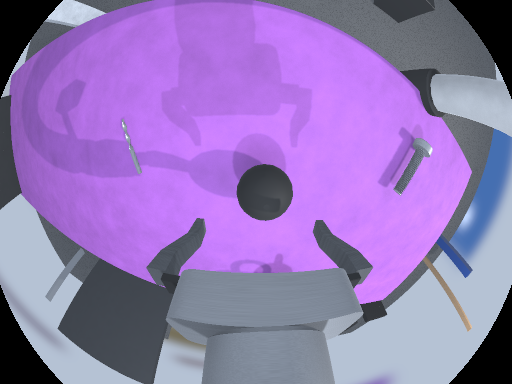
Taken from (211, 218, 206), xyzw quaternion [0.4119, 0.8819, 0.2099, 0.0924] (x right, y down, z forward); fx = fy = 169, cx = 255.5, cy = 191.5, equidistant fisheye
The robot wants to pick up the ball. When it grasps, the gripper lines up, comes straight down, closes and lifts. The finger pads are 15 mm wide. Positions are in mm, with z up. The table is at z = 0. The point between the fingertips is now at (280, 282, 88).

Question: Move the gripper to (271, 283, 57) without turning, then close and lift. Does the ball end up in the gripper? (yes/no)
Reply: no

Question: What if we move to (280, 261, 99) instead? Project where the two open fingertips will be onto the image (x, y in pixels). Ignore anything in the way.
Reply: (181, 220) and (302, 223)

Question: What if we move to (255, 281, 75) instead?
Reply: (220, 199) and (327, 201)

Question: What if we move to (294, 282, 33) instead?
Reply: (210, 204) and (292, 206)

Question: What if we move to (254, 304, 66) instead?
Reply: (242, 207) and (337, 207)
